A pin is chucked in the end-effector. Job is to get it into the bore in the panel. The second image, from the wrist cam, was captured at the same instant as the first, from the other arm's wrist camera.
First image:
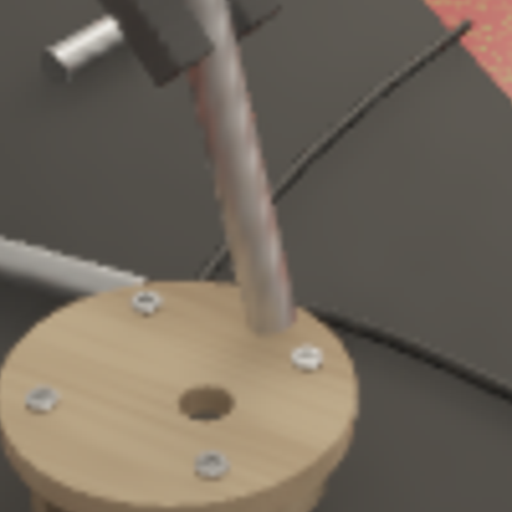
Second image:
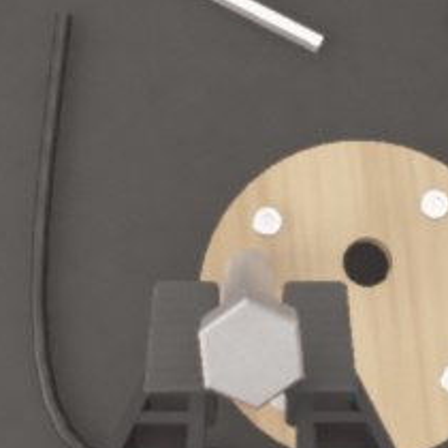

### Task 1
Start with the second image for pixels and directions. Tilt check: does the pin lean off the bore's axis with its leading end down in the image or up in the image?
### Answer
Up
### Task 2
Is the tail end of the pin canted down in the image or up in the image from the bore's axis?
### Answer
Down
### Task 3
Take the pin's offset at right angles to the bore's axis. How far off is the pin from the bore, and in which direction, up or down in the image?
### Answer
2.3 mm down
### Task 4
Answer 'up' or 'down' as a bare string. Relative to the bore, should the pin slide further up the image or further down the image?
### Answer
up
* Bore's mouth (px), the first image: (206, 402)
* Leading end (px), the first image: (272, 322)
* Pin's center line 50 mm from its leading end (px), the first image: (211, 59)
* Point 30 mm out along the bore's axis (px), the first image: (202, 258)
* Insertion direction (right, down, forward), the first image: [0.00, 0.77, 0.64]
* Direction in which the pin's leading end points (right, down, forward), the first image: [0.21, 0.84, 0.50]
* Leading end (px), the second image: (249, 272)
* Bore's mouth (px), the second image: (367, 262)
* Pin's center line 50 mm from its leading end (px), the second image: (250, 317)
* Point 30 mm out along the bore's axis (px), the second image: (384, 239)
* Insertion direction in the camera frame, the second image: [-0.01, 0.07, 1.00]
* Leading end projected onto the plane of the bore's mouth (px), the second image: (249, 273)
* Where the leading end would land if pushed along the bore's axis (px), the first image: (272, 333)
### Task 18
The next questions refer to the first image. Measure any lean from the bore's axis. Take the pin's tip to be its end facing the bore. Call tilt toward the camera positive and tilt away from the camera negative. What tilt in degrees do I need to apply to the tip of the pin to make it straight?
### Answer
-8.6°
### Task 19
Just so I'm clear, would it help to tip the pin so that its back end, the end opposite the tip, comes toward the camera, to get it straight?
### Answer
Yes
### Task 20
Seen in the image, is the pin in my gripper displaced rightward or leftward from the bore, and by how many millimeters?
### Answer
Rightward, 11.9 mm
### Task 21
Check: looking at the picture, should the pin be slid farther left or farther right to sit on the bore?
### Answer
Farther left
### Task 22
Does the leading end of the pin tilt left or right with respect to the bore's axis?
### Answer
Right
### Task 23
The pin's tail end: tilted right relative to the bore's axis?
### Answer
No
